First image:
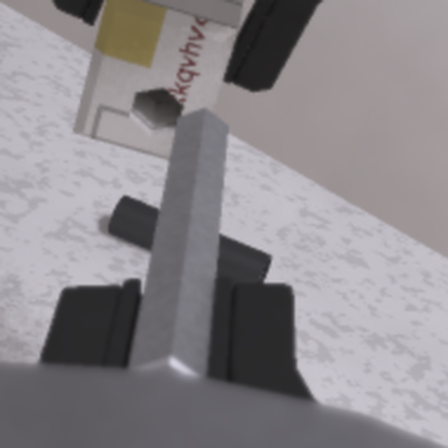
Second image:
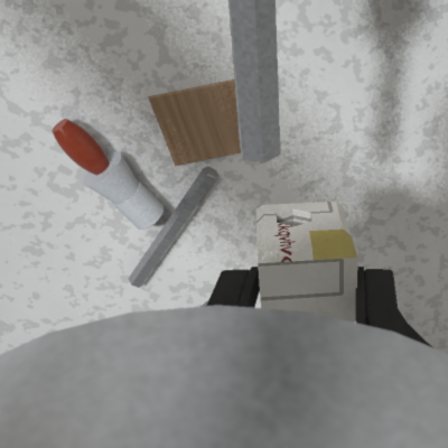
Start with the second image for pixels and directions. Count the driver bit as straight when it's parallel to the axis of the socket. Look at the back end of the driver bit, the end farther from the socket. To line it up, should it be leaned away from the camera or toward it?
Away
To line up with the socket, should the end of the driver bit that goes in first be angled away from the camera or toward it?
toward
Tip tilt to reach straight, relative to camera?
13.4° toward the camera.
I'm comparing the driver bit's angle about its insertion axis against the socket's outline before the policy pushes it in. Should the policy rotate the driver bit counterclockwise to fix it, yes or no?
No.
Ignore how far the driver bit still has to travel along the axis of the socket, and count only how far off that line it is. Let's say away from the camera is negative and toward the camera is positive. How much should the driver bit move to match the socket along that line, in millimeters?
-9 mm
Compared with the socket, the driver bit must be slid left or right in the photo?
Right
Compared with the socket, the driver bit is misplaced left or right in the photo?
Left
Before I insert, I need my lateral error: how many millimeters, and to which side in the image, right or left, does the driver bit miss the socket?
6 mm, left
